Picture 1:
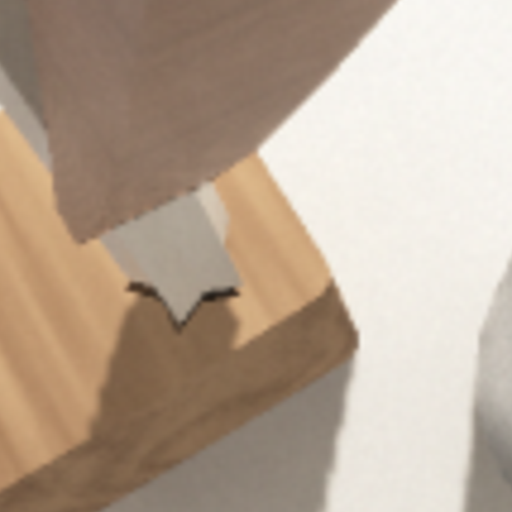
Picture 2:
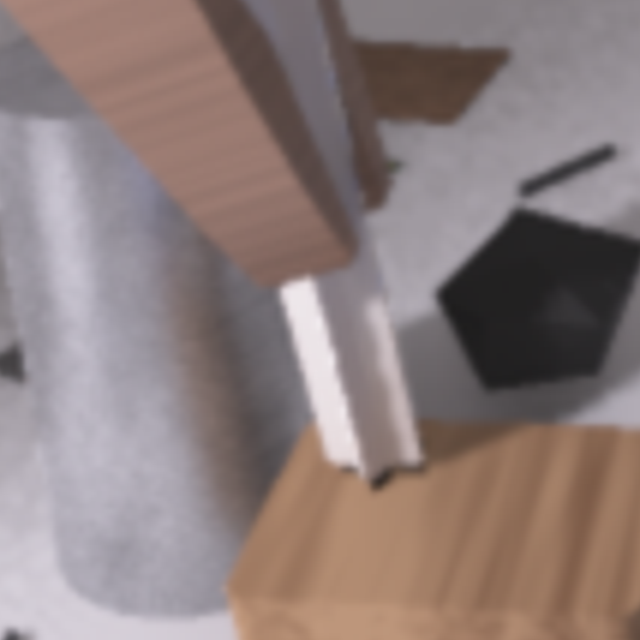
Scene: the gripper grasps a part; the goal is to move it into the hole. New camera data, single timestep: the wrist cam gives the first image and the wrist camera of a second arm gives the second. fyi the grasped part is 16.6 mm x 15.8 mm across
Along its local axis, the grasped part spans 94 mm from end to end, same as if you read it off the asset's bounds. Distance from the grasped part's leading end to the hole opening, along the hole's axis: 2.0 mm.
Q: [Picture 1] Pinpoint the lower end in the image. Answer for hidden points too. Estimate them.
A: (189, 265)

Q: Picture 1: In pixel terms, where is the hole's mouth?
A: (183, 273)

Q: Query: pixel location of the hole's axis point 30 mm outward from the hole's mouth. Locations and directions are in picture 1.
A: (136, 217)

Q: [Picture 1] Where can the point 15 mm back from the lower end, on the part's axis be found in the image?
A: (165, 227)

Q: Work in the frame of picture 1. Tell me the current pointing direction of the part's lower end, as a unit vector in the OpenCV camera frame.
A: [0.30, 0.39, 0.87]

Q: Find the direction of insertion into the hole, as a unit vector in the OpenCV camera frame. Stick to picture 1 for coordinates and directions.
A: [0.29, 0.30, 0.91]

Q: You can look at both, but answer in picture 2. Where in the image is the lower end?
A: (379, 453)

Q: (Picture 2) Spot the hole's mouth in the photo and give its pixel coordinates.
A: (388, 462)

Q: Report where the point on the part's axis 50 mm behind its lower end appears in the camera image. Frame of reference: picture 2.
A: (318, 212)

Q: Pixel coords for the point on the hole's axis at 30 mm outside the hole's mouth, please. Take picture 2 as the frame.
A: (365, 315)

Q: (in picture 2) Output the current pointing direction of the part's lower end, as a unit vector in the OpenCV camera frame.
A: [0.10, 0.81, 0.58]

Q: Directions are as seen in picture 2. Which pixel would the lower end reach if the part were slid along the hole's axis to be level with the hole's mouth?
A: (380, 462)

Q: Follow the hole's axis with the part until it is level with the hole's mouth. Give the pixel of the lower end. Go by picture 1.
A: (191, 268)

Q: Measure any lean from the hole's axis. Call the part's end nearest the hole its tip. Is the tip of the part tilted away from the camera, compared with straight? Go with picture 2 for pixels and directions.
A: Yes

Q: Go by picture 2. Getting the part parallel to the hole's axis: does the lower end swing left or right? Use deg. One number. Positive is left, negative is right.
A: 4

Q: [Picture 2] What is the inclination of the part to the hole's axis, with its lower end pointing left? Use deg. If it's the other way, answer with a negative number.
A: -4

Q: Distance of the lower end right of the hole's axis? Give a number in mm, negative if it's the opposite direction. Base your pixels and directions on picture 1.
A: 1.1

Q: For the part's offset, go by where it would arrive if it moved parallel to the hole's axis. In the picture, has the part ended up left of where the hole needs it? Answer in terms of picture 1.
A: No
